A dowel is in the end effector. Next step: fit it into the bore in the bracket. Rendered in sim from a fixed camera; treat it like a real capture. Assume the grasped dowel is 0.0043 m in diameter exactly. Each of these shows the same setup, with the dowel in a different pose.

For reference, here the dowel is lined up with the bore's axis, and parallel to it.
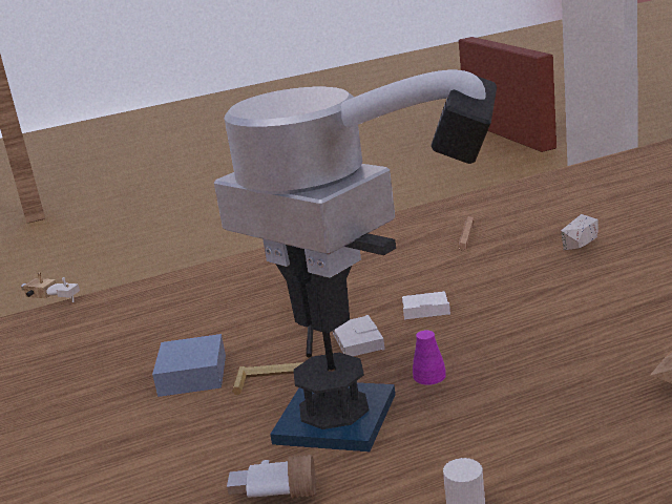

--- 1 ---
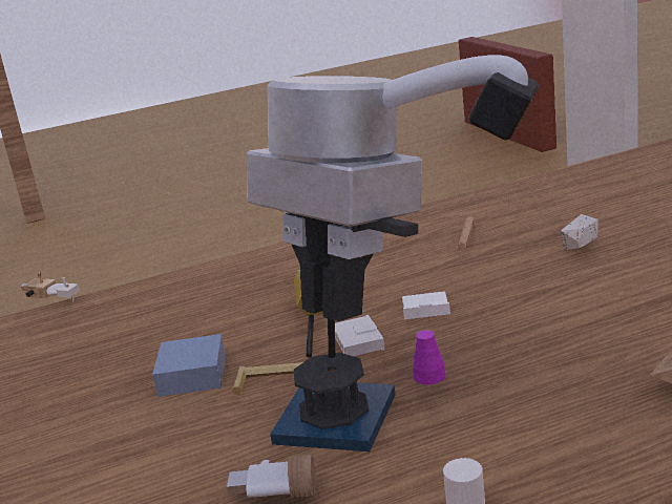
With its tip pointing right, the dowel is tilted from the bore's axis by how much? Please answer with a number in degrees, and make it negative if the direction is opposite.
-6
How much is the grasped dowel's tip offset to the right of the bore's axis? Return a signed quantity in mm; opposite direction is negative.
1.4

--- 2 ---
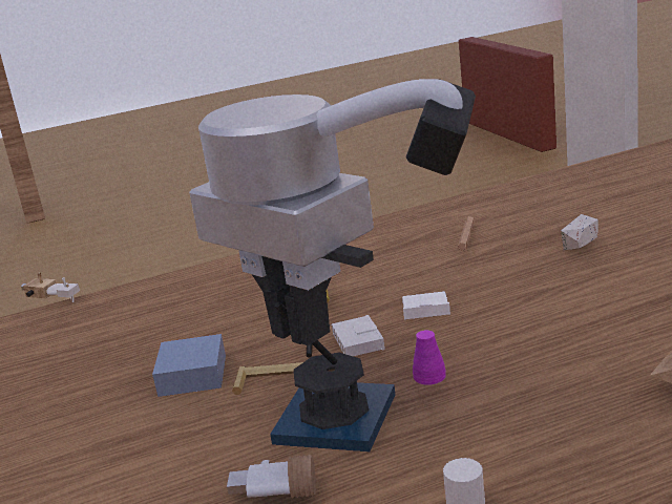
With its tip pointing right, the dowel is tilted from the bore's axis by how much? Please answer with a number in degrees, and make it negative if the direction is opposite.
27
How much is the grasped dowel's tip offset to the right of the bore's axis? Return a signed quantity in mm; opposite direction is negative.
2.7

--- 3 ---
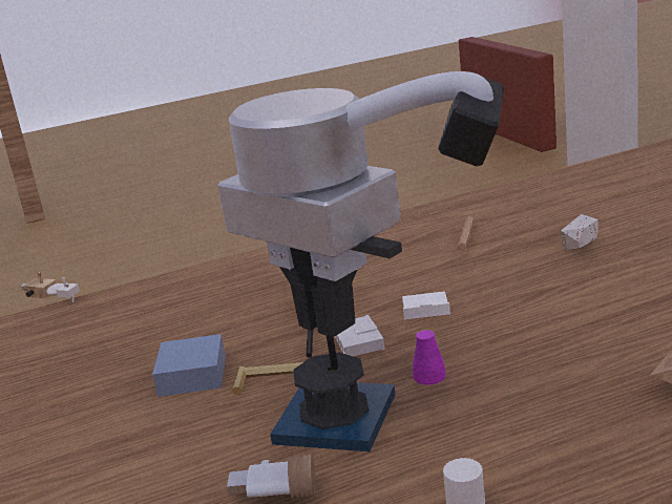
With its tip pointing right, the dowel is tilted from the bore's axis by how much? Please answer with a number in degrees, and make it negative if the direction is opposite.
1
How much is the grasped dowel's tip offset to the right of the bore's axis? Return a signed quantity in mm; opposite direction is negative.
2.1

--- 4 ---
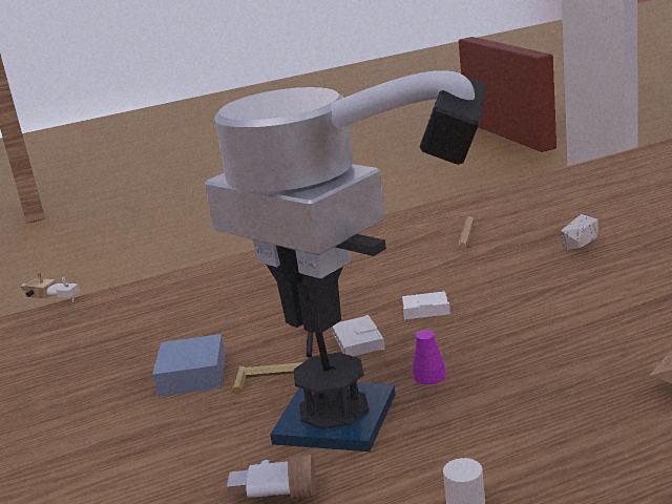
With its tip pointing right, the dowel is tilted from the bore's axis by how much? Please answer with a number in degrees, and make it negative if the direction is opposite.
3
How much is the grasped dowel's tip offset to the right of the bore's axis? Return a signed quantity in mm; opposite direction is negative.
-2.9

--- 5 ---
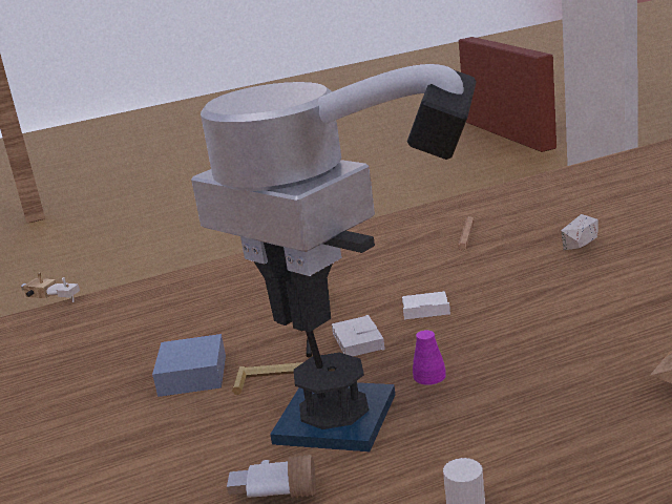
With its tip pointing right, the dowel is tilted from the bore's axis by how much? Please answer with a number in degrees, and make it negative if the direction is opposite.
7
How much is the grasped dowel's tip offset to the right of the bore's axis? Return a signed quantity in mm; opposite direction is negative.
-6.7

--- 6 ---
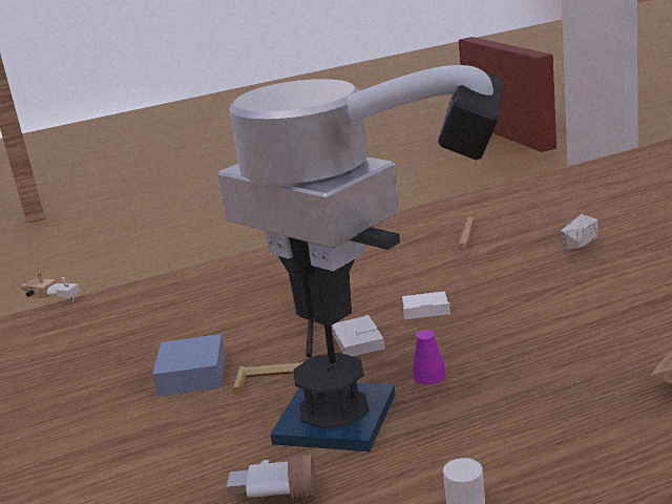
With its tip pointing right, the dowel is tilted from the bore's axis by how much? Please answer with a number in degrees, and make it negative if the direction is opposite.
-1
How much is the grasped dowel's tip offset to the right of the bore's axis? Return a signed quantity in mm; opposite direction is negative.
1.2
